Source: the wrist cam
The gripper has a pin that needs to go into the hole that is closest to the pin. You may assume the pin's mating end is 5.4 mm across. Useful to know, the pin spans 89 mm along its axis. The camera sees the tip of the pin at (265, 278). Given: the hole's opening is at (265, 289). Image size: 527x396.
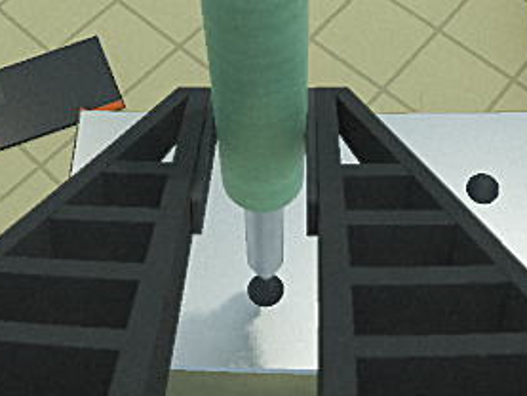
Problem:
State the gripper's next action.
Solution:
It's lined up and straight, so push it straight in.
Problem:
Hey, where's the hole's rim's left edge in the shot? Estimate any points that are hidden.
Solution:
(247, 290)
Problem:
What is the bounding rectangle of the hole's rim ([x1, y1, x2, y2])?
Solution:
[247, 272, 284, 306]
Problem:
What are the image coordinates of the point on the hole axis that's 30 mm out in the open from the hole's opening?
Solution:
(263, 206)
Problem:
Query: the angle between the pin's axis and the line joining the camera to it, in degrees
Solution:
22°
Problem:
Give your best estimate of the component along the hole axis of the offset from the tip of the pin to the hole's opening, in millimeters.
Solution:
4.6 mm
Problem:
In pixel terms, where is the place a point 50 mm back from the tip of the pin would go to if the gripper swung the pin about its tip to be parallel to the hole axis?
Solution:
(260, 106)
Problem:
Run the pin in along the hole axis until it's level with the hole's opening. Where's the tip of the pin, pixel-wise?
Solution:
(266, 289)
